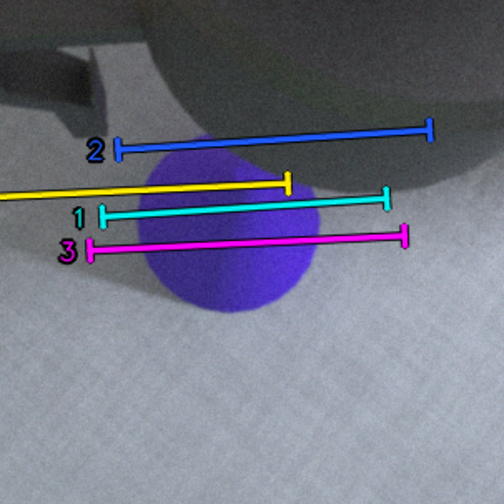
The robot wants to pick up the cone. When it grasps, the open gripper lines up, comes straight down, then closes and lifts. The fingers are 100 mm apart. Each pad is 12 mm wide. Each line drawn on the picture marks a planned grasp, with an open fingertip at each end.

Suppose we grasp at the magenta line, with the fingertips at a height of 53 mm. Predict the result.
A finger catches its edge, and pushes it aside.
